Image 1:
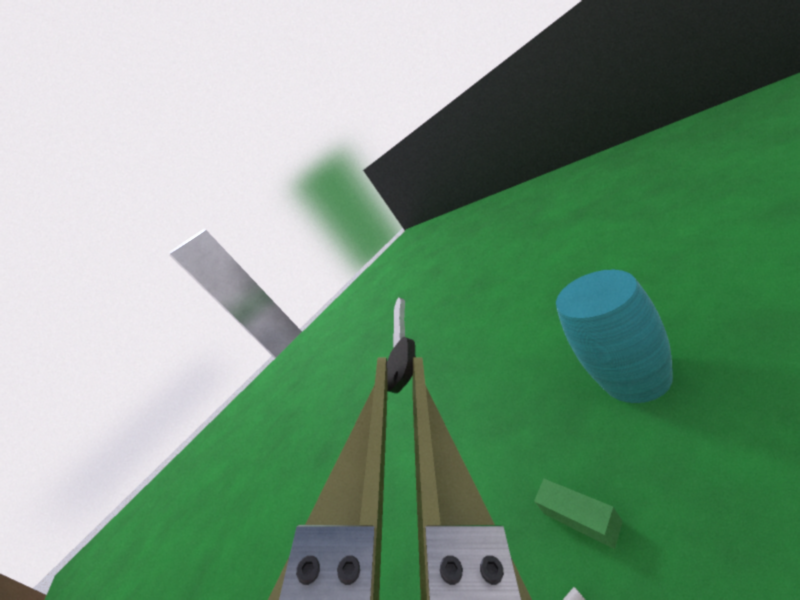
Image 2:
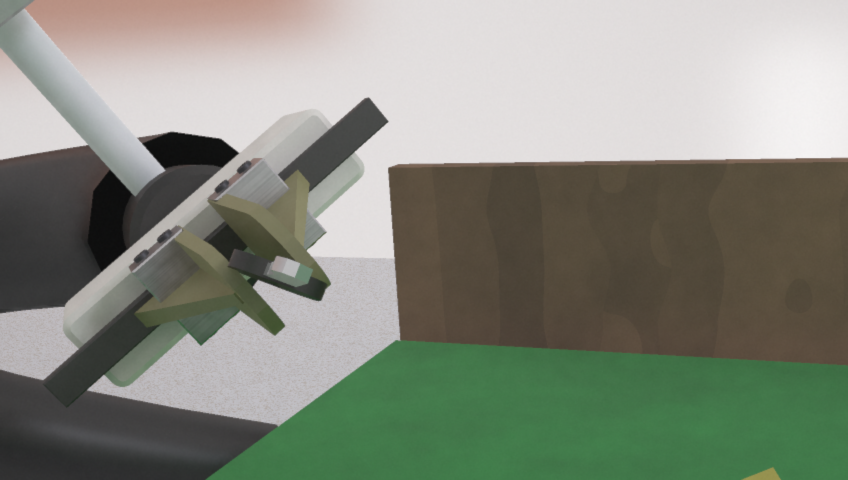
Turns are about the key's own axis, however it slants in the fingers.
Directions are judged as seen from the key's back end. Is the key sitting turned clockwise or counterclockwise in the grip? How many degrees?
27 deg clockwise
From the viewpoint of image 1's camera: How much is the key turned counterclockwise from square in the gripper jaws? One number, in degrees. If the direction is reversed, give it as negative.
-27
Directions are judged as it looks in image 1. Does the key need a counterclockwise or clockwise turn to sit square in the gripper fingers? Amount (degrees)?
27 deg counterclockwise
